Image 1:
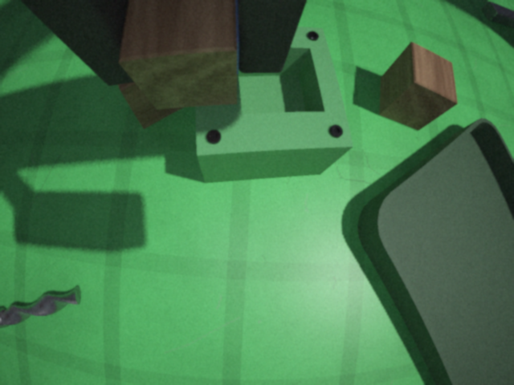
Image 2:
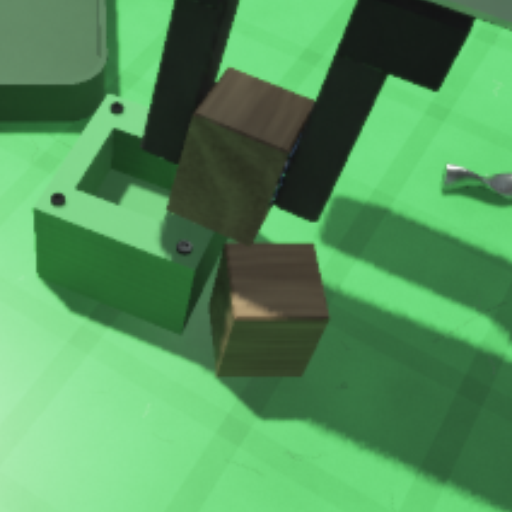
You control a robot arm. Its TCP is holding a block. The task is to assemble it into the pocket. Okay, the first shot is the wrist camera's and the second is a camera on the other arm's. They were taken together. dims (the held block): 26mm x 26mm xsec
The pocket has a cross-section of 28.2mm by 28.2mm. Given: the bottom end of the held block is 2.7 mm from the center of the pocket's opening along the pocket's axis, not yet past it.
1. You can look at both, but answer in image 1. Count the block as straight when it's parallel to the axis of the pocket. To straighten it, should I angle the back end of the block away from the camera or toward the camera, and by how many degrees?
Away from the camera, 10 degrees

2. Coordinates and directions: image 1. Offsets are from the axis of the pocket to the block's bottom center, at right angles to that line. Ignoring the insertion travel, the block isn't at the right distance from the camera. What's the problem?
It's too close to the camera.

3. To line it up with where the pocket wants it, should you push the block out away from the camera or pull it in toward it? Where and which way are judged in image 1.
Push out

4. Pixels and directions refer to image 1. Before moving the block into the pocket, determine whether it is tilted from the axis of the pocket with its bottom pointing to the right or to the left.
Right

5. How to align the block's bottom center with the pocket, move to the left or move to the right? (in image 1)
Right

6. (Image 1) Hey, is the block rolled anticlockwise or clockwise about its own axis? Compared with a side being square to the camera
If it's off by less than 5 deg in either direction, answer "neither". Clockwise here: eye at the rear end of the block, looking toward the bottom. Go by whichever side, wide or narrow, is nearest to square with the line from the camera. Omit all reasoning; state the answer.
Clockwise

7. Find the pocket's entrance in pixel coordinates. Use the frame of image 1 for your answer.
x=279, y=77

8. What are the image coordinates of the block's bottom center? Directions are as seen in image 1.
x=196, y=71

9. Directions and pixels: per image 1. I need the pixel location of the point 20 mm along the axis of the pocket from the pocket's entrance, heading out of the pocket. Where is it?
x=291, y=40

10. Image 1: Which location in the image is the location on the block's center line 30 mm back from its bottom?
x=181, y=19

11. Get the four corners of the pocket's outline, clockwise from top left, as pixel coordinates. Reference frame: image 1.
x=235, y=47, x=310, y=48, x=325, y=111, x=242, y=114

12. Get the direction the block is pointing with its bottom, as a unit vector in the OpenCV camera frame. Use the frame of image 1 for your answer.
[-0.07, 0.04, 1.00]

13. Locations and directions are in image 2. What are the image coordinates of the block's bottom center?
x=223, y=203

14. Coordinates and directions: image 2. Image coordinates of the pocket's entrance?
x=136, y=172

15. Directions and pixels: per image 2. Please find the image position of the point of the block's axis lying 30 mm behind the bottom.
x=251, y=121

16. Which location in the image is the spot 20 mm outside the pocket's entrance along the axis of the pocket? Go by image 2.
x=141, y=125

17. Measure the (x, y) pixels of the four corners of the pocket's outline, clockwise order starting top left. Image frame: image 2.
x=113, y=127, x=196, y=156, x=161, y=221, x=74, y=188

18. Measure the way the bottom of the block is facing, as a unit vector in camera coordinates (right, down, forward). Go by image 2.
[-0.12, 0.65, 0.75]

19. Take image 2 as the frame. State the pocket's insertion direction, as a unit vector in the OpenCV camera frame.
[0.00, 0.56, 0.83]

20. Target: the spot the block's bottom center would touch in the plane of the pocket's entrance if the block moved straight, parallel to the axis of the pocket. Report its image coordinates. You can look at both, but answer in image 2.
x=221, y=209

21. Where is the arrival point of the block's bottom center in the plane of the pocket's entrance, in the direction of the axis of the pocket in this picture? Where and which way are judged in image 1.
x=197, y=75

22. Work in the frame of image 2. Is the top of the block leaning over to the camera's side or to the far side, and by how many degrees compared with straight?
To the far side, 8 degrees.

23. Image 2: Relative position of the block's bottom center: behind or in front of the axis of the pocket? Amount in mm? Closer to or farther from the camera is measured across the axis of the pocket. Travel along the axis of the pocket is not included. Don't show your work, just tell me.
In front, 9.3 mm

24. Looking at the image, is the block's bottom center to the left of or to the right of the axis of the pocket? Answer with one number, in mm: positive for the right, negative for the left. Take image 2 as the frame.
+26.7

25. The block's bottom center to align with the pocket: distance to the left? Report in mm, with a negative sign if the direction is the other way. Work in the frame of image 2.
+26.7
